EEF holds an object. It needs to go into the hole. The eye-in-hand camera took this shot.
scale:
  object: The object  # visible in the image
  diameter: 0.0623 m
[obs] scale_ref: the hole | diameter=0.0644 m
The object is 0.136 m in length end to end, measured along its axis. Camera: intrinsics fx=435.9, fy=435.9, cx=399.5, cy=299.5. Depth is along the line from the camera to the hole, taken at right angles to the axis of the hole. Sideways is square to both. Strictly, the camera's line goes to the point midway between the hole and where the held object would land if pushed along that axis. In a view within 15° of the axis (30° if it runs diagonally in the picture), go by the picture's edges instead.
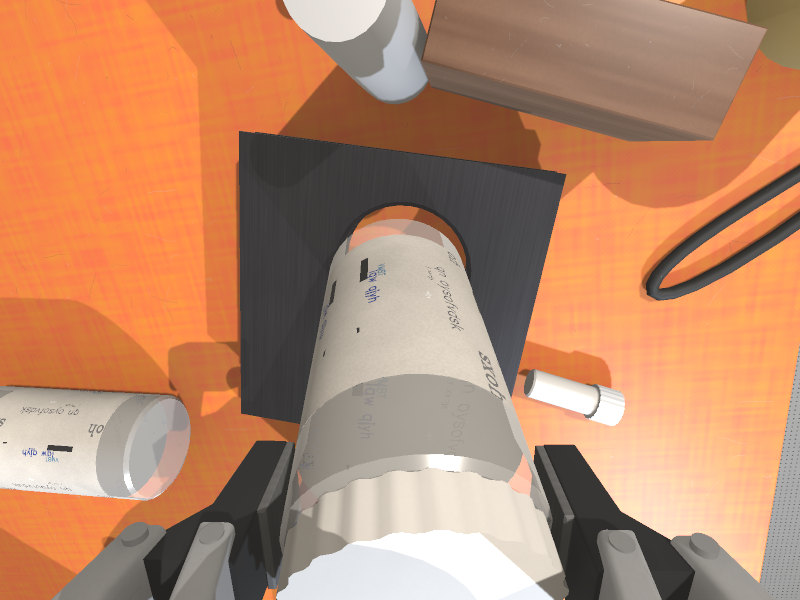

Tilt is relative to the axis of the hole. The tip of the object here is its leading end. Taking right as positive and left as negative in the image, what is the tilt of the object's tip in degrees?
-13°

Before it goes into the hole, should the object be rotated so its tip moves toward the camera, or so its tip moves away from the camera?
It should be rotated so its tip moves away from the camera.
